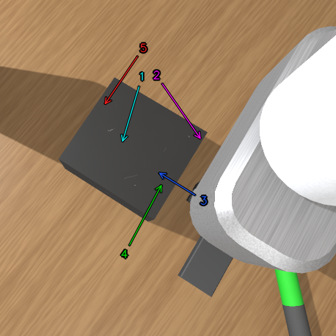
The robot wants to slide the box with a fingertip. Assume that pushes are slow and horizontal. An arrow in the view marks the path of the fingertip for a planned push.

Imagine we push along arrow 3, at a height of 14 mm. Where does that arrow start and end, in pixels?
From (194, 195) to (159, 173)

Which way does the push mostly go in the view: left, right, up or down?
left

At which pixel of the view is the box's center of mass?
(131, 151)

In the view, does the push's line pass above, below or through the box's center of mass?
Through it

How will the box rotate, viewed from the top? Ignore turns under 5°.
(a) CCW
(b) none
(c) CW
b
